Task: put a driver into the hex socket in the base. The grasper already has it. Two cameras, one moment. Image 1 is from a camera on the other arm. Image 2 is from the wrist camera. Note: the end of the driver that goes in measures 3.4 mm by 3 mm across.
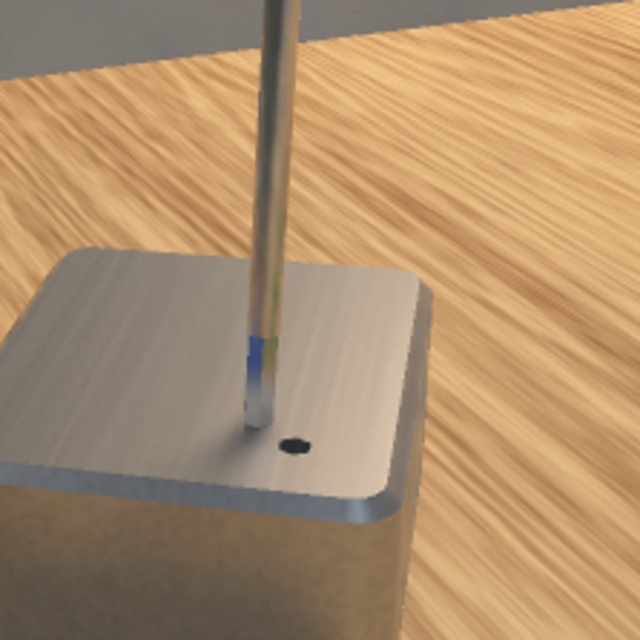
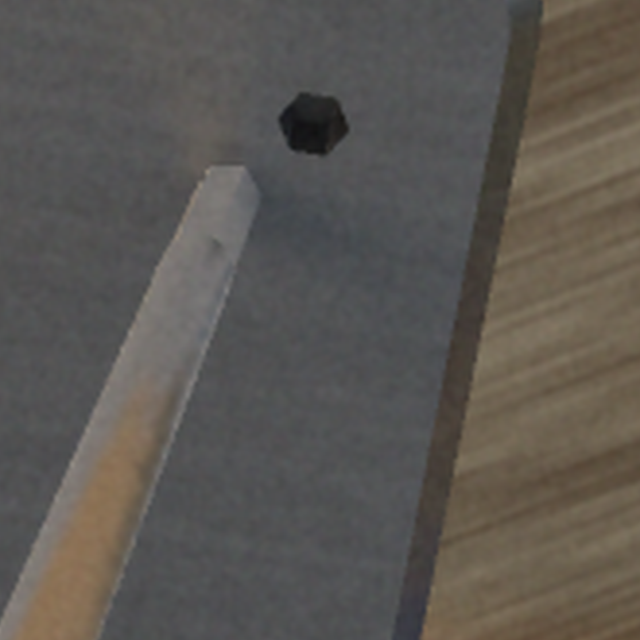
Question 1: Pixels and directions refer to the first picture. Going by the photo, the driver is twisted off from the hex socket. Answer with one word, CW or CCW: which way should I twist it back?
CW

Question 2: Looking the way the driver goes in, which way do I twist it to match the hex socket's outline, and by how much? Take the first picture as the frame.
Clockwise, 10°

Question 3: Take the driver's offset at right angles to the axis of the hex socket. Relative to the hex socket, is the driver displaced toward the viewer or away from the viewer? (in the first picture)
Away from the viewer

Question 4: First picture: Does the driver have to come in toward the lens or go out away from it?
in

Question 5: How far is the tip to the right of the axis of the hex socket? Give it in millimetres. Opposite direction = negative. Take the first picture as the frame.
-3.7

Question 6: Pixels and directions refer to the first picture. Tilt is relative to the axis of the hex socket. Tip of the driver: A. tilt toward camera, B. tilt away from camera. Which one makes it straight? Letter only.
B

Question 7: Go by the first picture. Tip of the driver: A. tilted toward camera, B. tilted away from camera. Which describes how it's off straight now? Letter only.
A
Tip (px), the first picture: (258, 422)
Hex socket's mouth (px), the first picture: (294, 446)
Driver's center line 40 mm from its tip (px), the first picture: (279, 37)
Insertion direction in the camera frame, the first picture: [0.04, 0.92, 0.40]
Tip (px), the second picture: (228, 192)
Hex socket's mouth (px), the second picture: (313, 124)
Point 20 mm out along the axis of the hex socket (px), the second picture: (302, 296)
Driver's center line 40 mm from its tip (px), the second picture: (70, 580)
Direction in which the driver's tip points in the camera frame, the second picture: [0.09, -0.17, 0.98]
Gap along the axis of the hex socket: 0.3 mm
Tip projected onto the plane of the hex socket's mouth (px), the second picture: (228, 190)
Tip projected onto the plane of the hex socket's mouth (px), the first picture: (258, 425)
